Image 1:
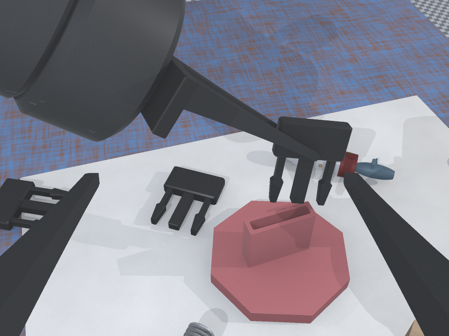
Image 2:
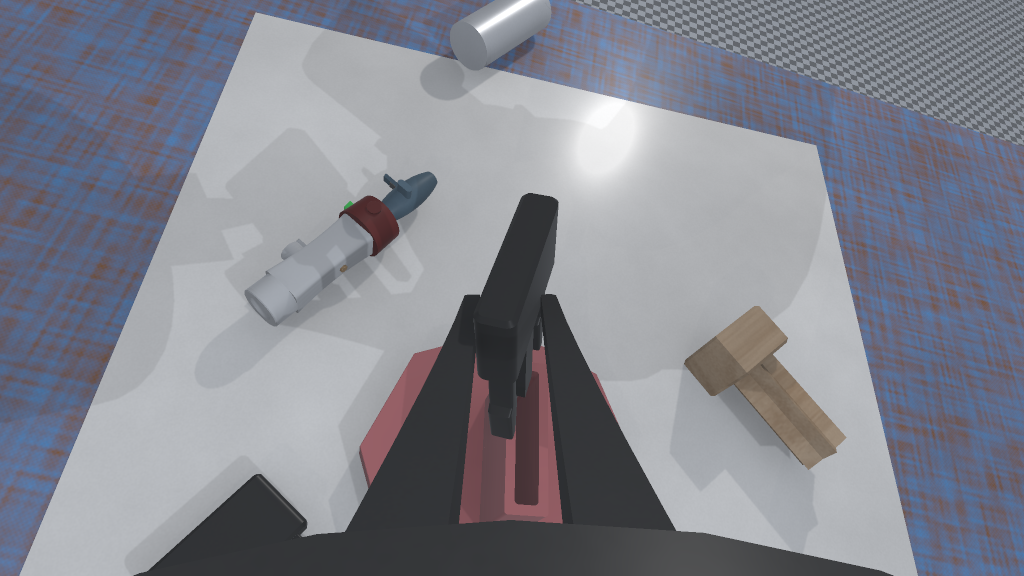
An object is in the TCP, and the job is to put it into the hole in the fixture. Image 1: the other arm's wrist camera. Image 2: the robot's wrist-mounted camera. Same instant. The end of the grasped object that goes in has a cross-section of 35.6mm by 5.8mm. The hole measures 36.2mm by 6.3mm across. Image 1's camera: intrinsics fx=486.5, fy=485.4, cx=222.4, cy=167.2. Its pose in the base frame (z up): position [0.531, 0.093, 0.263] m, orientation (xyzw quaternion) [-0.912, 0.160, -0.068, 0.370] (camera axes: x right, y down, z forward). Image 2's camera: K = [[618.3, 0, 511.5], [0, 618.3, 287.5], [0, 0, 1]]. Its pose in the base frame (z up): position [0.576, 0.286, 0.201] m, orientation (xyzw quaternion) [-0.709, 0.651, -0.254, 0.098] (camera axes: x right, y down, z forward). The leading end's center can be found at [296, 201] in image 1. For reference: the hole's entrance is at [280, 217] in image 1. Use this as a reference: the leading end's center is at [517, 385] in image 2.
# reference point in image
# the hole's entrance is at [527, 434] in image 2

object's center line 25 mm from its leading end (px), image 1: [305, 163]
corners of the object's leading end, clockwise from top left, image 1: [268, 196], [321, 200], [324, 205], [270, 202]
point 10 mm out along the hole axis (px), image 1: [282, 206]
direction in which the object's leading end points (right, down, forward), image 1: [-0.14, 0.87, 0.47]
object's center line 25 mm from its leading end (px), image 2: [518, 326]
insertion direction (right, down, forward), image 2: [-0.23, 0.47, 0.85]
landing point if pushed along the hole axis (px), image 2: [513, 391]
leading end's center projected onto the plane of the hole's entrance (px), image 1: [295, 206]

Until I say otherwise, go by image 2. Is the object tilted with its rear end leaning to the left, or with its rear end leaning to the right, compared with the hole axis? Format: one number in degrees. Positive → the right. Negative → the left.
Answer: -13.0

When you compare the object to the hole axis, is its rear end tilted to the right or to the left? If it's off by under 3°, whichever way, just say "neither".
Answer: left

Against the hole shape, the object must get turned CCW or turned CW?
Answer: CCW

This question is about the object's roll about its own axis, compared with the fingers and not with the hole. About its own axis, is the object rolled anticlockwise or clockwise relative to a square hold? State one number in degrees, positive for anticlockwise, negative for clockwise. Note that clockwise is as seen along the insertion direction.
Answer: -15.6

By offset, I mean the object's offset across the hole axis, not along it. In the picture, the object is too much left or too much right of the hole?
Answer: Too much left

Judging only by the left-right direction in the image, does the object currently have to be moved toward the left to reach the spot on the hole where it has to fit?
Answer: No

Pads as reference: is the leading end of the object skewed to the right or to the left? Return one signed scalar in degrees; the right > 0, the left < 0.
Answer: 0.0

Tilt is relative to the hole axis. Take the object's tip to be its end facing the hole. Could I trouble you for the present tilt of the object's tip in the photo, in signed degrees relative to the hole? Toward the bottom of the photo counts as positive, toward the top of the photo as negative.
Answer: +13.3°

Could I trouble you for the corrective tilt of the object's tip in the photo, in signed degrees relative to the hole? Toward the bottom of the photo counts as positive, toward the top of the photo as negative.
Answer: -13.3°

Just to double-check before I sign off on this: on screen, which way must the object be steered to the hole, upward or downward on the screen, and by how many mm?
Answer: Downward, 11.6 mm

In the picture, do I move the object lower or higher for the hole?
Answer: Move it lower in the picture.

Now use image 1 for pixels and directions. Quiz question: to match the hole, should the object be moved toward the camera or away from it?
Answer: Toward it

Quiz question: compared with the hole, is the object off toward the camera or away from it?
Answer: Away from it

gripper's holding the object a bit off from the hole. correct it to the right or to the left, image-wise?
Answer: to the left

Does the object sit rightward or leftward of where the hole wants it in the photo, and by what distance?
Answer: Rightward, 7.5 mm
